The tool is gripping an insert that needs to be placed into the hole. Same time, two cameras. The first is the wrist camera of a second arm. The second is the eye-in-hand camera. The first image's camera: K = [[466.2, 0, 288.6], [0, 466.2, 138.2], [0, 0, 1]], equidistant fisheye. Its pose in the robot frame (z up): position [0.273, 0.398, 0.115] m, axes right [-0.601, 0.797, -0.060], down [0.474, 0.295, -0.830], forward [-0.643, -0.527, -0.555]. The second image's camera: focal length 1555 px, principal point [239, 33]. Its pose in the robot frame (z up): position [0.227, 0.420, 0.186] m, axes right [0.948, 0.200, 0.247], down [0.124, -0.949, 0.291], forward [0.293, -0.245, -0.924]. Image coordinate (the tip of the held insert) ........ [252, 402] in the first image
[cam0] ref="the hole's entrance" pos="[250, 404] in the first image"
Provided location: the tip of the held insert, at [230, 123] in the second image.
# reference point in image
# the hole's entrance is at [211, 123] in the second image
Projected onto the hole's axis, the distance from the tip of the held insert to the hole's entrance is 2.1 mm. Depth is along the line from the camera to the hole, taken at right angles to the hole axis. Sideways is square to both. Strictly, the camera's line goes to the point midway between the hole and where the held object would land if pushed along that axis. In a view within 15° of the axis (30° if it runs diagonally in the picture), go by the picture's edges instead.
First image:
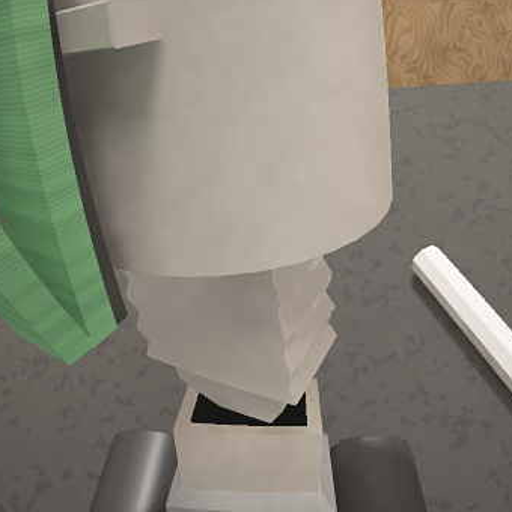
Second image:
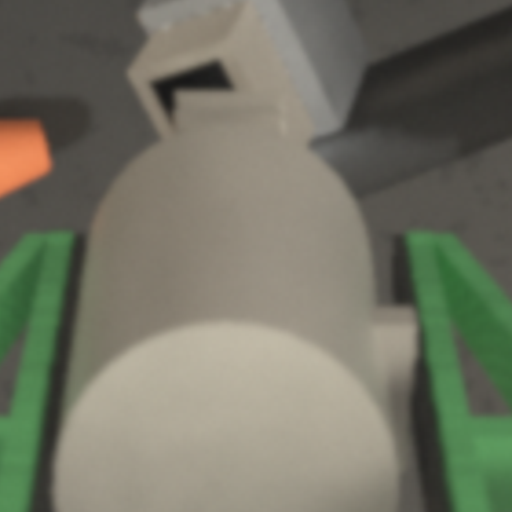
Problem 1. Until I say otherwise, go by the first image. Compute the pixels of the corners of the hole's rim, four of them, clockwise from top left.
[201, 383], [304, 385], [307, 426], [189, 422]
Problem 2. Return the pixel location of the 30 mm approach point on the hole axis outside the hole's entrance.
[244, 65]
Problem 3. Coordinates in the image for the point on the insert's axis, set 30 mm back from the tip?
[183, 32]
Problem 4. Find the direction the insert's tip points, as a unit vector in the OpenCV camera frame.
[0.11, 0.95, 0.29]
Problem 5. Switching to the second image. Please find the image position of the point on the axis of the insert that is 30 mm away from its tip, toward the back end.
[227, 379]
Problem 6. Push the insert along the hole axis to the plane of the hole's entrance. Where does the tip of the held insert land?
[237, 110]
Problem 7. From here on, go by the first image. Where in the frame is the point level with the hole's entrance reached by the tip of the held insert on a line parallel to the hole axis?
[253, 420]
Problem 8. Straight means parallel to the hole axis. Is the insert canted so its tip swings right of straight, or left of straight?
Right
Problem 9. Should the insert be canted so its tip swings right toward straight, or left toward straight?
Left
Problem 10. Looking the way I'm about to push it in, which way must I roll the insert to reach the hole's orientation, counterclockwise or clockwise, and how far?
Counterclockwise, 26°.
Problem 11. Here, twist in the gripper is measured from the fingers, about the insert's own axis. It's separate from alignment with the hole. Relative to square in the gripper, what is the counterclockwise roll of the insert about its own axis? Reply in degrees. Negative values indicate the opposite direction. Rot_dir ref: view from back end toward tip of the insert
0
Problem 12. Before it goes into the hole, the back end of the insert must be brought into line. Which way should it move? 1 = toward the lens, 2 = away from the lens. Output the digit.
2
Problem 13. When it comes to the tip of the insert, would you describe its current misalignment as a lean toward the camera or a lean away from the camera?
Away
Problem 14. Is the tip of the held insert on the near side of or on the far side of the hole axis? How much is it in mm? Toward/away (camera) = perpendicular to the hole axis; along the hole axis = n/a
near side, 2.6 mm
